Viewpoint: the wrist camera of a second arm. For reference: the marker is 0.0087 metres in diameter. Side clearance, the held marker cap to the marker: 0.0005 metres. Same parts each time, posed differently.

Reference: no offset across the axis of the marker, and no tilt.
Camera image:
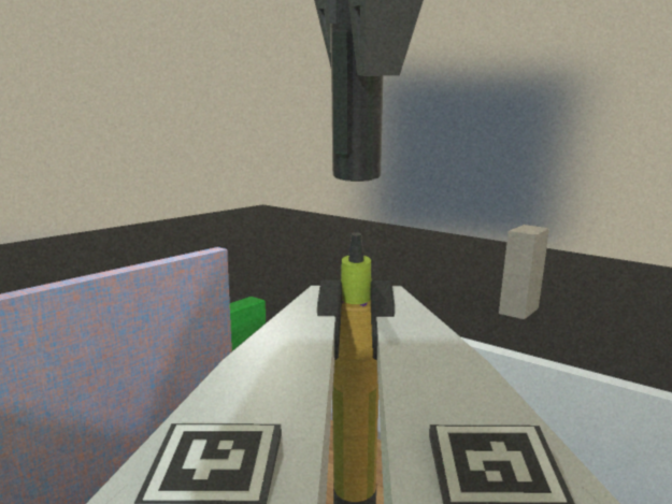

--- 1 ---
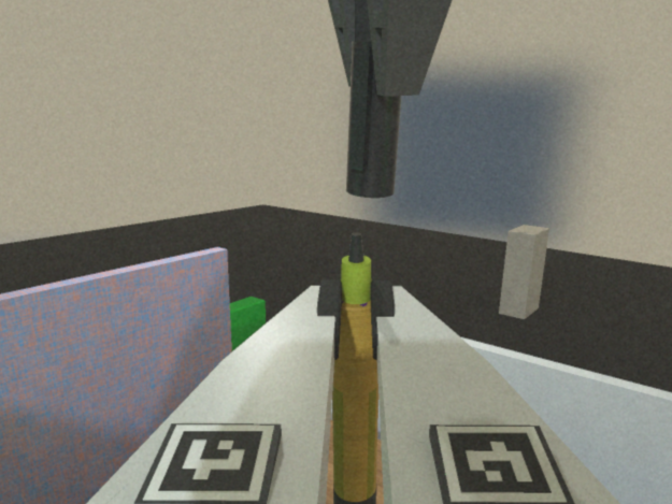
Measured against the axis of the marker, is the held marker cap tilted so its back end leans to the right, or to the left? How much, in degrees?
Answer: Right, 3 degrees

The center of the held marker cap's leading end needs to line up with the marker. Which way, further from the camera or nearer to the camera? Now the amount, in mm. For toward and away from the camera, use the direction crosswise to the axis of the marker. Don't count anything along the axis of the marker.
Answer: Further, 1.8 mm
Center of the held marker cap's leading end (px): (369, 192)
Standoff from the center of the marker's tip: 11.6 mm

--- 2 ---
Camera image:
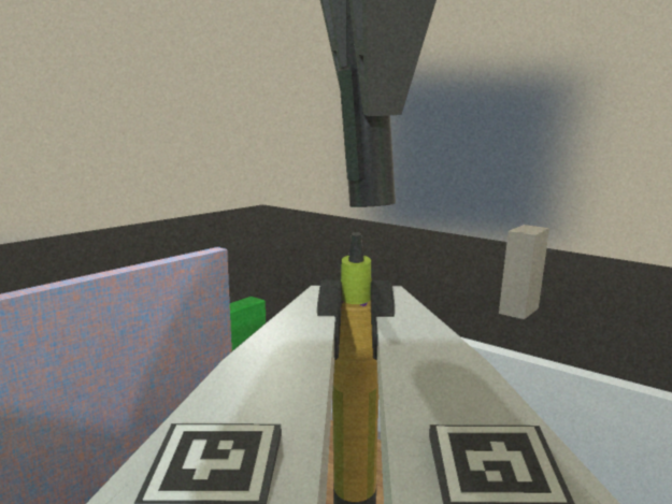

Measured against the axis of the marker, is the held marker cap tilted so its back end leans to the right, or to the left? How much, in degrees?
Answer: Left, 5 degrees

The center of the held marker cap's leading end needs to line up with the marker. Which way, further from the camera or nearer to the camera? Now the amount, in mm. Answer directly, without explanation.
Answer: Nearer, 3.2 mm
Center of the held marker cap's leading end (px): (372, 205)
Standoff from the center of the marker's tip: 6.8 mm

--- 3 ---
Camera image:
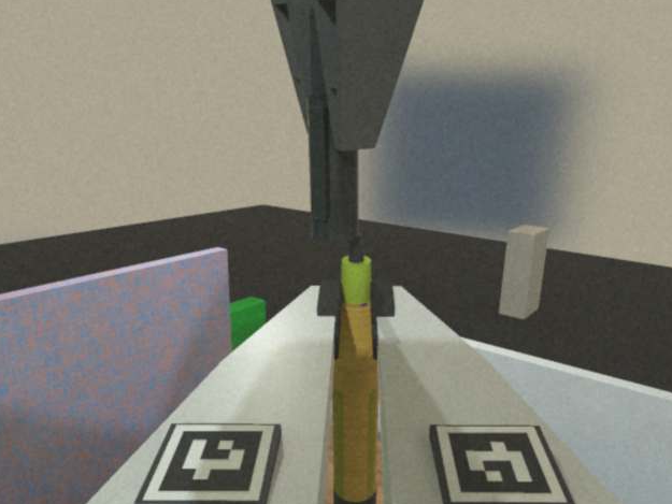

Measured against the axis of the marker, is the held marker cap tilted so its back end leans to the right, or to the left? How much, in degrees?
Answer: 0 degrees

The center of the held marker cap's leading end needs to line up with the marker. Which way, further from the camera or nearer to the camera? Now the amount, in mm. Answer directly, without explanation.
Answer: Further, 2.1 mm
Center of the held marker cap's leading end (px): (335, 236)
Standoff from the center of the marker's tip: 0.2 mm

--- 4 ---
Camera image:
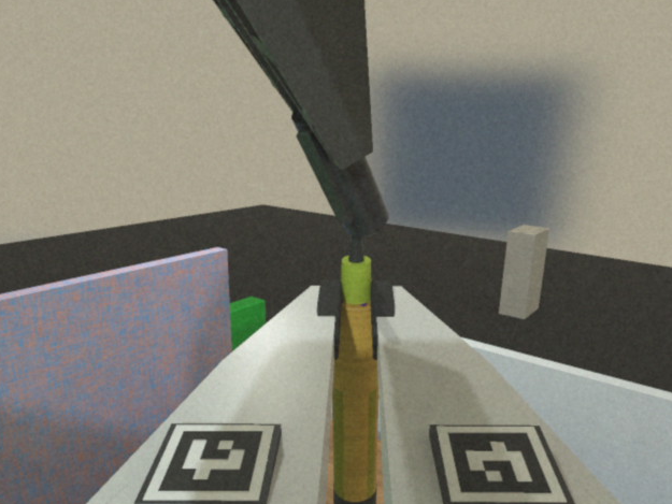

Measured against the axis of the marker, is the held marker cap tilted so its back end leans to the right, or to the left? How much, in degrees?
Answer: Left, 20 degrees

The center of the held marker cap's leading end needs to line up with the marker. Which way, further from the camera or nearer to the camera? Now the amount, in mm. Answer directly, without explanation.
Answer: Nearer, 1.3 mm
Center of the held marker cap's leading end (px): (367, 222)
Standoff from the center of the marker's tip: 2.9 mm

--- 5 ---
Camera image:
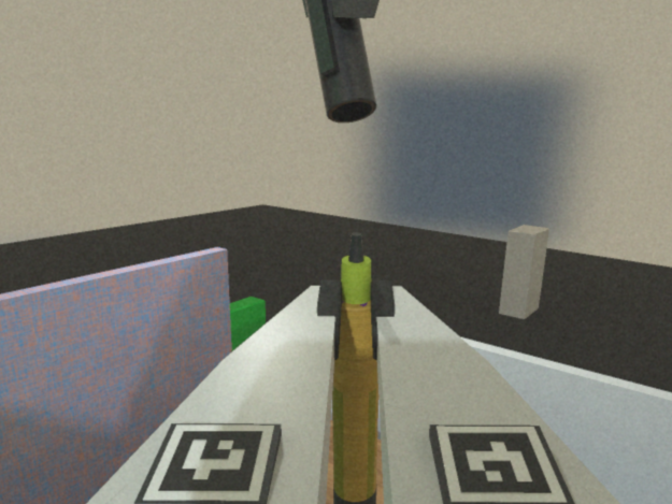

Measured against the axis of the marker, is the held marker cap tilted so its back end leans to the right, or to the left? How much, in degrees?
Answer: Left, 11 degrees

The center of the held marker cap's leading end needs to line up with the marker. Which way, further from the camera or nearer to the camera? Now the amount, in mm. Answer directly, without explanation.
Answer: Further, 1.4 mm
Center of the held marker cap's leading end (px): (351, 112)
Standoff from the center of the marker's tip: 30.9 mm

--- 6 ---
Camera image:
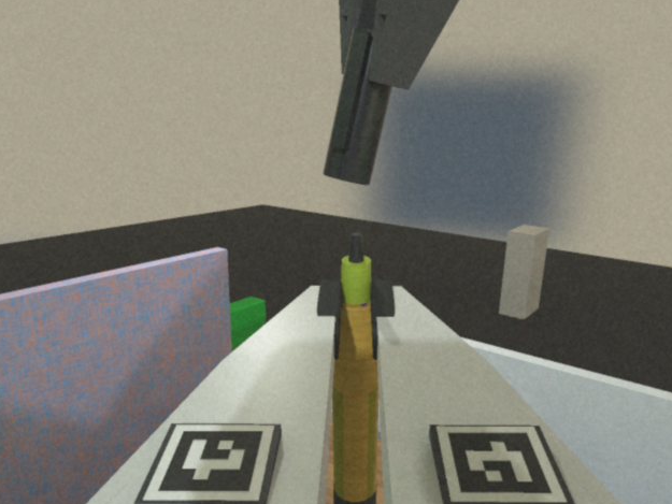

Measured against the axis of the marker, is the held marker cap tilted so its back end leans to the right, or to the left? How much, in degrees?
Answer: Right, 13 degrees
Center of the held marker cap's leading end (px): (346, 179)
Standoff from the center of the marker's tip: 14.4 mm

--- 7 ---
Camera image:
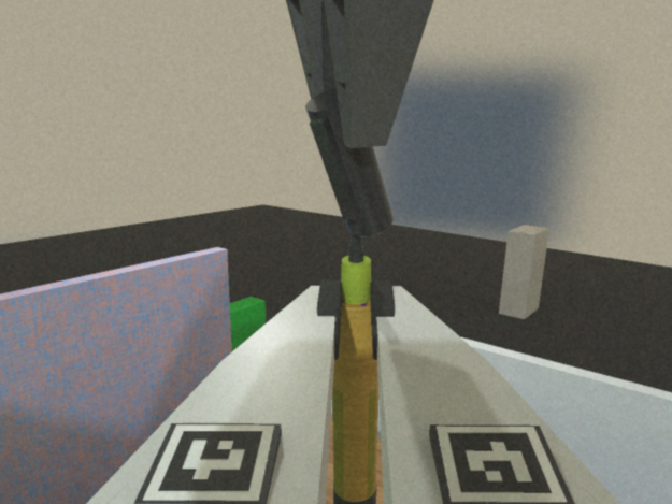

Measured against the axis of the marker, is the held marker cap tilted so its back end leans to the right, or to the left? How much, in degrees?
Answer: Left, 16 degrees
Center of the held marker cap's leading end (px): (371, 224)
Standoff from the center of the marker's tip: 2.8 mm
